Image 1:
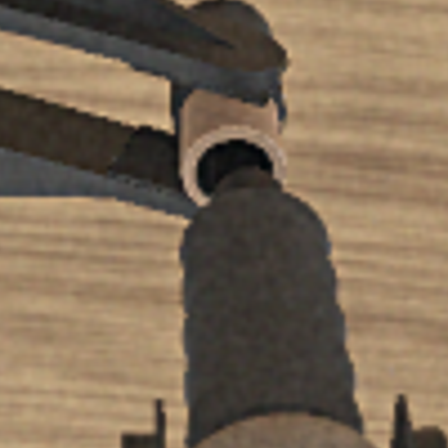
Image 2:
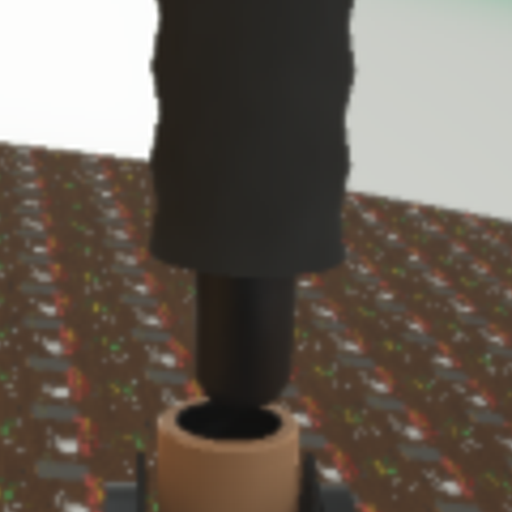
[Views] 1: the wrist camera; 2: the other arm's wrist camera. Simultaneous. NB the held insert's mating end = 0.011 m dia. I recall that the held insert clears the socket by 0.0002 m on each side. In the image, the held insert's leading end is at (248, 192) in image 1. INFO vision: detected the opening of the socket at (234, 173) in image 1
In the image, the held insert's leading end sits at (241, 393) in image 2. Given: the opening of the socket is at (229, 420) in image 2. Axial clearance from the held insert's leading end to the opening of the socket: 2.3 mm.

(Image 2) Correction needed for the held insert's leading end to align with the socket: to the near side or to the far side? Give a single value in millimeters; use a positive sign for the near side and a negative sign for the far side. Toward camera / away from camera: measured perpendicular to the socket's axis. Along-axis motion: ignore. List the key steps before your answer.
Image 2: leading end at (241, 393), socket at (229, 420)
Image 1: leading end at (248, 192), socket at (234, 173)
Let g be the gap along the axis, d the offset away from image 2's camera, and s the offset to the right in image 2
s ≈ 1.3 mm
In image 2 it looks 3.0 mm out along the axis: 0.92 g + 0.38 d = 3.0
In image 1 it looks 1.8 mm across the axis (right is positive): 0.93 d - 0.38 s = 1.8
Solving: g = 2.2 mm, d = 2.5 mm
So: +2.5
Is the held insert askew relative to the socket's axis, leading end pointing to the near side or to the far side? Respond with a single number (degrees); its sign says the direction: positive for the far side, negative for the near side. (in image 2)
0
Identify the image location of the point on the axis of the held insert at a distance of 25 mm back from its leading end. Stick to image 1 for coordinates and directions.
(259, 286)
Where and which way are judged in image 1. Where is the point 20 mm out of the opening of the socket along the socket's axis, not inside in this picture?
(241, 245)
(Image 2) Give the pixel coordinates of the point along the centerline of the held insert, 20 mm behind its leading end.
(248, 219)
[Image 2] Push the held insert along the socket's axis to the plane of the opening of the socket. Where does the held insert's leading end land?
(241, 412)
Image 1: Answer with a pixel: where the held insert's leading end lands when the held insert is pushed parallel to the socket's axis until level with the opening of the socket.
(247, 184)
